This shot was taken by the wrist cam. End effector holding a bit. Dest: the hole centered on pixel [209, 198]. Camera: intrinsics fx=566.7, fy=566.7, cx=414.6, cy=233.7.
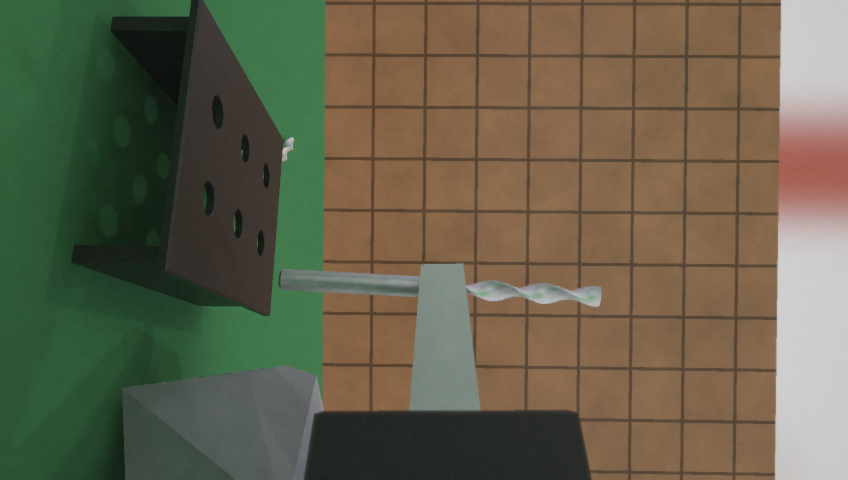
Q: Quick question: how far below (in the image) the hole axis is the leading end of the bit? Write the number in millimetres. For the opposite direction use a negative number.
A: 16.3
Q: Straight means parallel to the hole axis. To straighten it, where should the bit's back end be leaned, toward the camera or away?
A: It should be leaned toward the camera.
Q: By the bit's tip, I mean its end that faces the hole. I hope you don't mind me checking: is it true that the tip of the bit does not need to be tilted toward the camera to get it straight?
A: Yes
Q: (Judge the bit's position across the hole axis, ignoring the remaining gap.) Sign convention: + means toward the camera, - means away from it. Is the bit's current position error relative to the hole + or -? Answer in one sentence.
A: The error is -.
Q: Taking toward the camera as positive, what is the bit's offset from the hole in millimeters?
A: -17.9 mm
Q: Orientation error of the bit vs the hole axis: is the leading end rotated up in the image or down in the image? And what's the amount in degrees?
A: 3° up
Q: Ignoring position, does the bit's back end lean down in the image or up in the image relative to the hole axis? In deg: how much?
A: 3° down
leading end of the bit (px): (280, 279)
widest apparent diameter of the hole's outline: 34 px
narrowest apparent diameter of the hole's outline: 13 px
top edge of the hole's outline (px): (209, 181)
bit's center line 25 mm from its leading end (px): (393, 285)
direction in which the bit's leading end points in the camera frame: [-1.00, -0.06, -0.04]
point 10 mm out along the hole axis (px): (261, 198)
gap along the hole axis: 9.1 mm
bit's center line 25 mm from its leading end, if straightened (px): (393, 280)
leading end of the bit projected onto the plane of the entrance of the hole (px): (238, 278)
